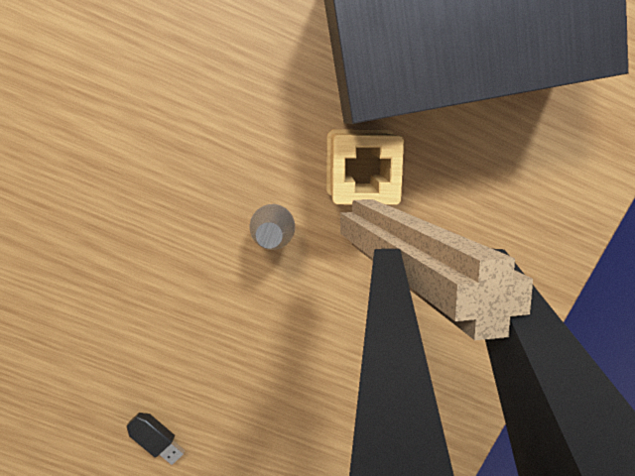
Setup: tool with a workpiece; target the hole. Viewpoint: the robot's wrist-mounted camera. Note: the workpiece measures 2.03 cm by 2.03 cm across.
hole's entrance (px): x=367, y=170
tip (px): x=362, y=222
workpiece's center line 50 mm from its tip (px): x=407, y=248
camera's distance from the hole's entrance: 25.1 cm
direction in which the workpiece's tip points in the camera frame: [-0.22, -0.20, 0.95]

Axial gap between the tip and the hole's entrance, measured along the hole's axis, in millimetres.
Unclear from nearly end-on: about 22 to 48 mm. A side view would settle it.
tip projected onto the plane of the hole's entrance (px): x=355, y=208
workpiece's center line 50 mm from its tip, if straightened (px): x=375, y=251
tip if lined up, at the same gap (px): x=376, y=178

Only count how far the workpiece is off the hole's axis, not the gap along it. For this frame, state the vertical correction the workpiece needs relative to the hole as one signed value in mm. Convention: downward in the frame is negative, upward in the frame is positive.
+19.4 mm

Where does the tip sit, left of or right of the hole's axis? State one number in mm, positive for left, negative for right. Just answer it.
5.7

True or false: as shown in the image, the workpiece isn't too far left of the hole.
False

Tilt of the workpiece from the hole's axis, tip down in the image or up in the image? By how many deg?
down, 1°

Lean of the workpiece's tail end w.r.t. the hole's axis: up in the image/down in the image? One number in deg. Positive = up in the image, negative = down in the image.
1

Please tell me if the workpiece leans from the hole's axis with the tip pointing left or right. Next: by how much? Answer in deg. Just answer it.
left, 13°

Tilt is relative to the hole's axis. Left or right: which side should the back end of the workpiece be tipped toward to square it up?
Left
